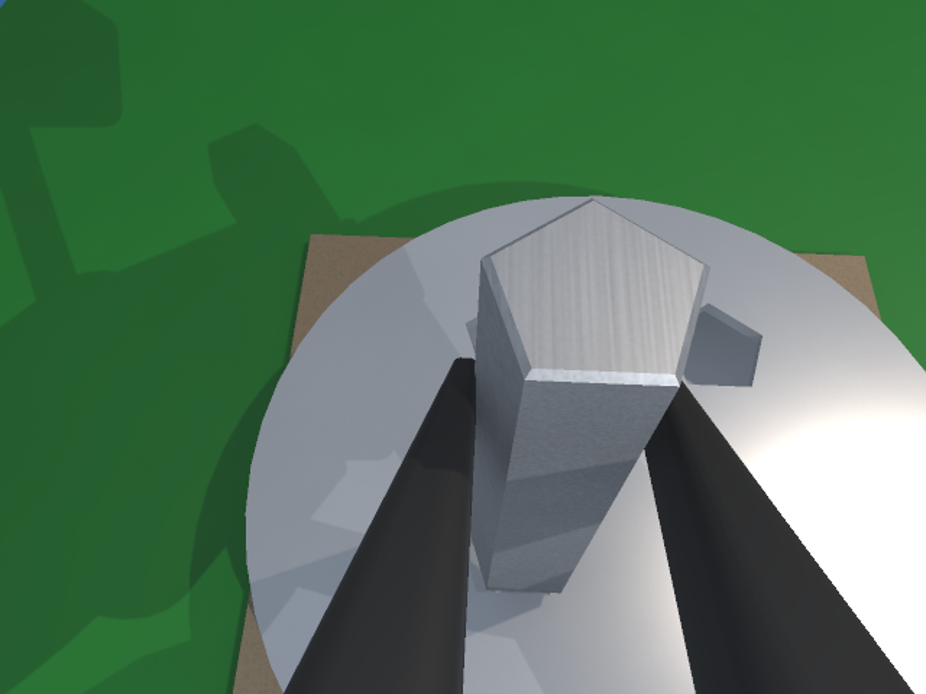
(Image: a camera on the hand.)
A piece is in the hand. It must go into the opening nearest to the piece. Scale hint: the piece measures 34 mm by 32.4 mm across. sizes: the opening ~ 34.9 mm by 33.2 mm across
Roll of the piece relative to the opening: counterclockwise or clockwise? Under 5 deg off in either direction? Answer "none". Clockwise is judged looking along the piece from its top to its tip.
none
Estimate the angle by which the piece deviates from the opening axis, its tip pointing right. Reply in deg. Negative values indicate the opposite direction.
0
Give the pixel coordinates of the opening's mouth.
[513, 542]
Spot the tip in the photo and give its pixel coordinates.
[523, 542]
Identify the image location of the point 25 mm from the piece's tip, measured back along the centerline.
[531, 516]
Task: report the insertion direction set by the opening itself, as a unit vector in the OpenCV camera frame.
[-0.01, 0.49, 0.87]
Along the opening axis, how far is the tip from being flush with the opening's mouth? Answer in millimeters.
7.1 mm
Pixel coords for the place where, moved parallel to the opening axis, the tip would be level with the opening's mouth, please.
[521, 548]
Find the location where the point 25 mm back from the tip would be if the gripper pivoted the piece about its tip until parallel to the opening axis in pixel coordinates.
[531, 516]
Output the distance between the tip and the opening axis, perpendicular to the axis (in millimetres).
3.0 mm
